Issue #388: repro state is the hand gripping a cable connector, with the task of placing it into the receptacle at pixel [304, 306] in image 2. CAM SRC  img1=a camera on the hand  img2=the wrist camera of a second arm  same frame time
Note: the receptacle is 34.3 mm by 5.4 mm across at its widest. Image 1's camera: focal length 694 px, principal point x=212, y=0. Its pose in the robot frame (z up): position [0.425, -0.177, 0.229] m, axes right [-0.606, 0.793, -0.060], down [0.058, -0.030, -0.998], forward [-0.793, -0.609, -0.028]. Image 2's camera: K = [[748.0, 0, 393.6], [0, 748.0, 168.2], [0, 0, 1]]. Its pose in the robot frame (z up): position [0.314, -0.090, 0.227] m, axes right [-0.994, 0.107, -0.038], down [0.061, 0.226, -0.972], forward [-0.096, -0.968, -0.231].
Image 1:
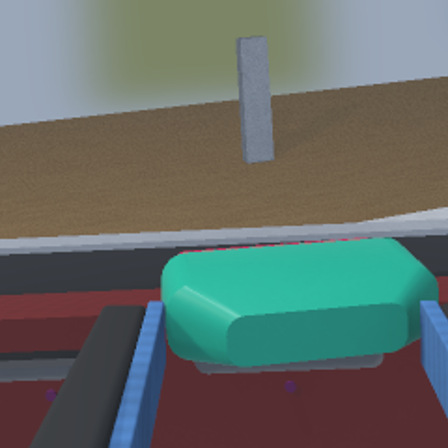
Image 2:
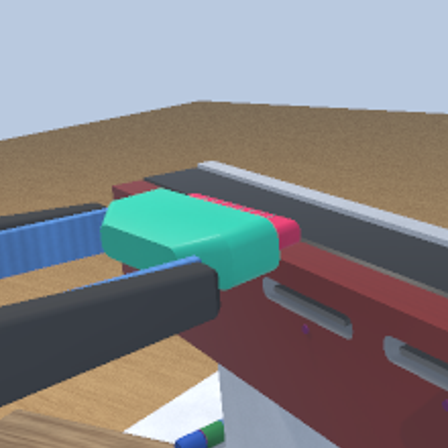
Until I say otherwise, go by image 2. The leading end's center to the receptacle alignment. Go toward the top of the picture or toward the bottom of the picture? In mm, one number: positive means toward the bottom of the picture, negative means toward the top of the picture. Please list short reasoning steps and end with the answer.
Leading end at x=243, y=216, receptacle at x=304, y=306
Gap along the axis ≈ 12.2 mm
Pushed straight in, it lands at x=292, y=204
Its miss has a component of 100.9 px toward the top of the picture
Scale that way ≈ 4.61 px/mm
Offset = 100.9 / 4.61 = 21.9 mm
So: 21.9
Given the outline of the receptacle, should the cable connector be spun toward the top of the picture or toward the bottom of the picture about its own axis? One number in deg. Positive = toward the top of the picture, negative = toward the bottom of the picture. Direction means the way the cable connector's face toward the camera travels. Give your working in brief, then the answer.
Across its leading end, its midline runs from x=242, y=205 to x=243, y=227
Matched to the receptacle, that would run from x=242, y=205 to x=244, y=227
So it's rolled about 2° toward the bottom of the picture
So: 2
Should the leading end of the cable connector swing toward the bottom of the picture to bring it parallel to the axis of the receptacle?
yes
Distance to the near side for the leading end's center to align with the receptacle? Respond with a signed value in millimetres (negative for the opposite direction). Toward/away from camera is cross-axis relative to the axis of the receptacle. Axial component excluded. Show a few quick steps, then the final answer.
Image 2: leading end at x=243, y=216, receptacle at x=304, y=306
Image 1: leading end at x=275, y=258, receptacle at x=288, y=356
Let g be the gap along the axis, d the offset away from image 2's camera, and s the offset downward in image 2
s ≈ -21.9 mm
In image 2 it looks 6.0 mm out along the axis: 0.86 g + 0.5 d + 0.04 s = 6.0
In image 1 it looks 0.0 mm across the axis (right is positive): -0.95 d + 0.32 s = 0.0
Solving: g = 12.3 mm, d = -7.4 mm
So: -7.4
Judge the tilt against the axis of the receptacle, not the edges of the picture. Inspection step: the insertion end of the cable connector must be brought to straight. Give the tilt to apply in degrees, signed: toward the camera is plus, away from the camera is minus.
9°
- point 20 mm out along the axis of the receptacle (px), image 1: x=297, y=427
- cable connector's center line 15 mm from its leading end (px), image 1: x=299, y=300
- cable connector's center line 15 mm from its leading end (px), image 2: x=181, y=237
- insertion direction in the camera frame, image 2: [0.75, -0.18, 0.64]
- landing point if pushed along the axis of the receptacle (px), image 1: x=272, y=231
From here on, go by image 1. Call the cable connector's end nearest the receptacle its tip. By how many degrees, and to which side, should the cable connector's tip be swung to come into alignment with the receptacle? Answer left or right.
10 degrees, right
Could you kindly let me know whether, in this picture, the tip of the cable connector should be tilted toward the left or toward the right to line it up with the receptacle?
The tip should be tilted toward the right.
